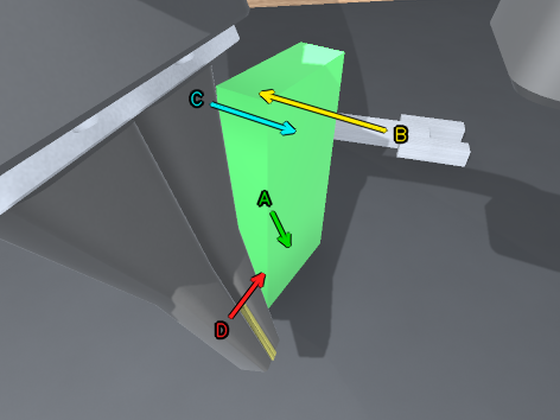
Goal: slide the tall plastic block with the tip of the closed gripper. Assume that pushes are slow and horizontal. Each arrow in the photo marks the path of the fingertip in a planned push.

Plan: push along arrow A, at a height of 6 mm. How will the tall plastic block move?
It slides, and turns clockwise by about 20° (seen from above).
